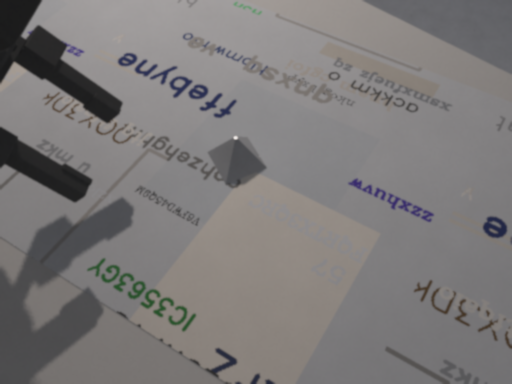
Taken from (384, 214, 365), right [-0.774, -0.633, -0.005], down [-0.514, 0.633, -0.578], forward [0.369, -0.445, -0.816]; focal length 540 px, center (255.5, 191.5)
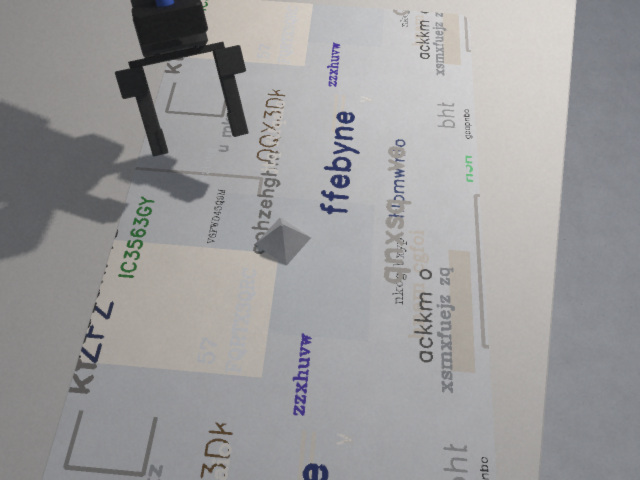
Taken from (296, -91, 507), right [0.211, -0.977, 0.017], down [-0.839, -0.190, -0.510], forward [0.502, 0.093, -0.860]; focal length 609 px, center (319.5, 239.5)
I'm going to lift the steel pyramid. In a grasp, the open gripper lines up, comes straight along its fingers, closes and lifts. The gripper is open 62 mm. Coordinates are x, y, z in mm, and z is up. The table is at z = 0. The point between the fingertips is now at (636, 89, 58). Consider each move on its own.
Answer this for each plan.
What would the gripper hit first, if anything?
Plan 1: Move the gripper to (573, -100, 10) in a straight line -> The steel pyramid
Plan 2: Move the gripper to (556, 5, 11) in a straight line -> The steel pyramid
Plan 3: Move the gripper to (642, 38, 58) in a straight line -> Nothing
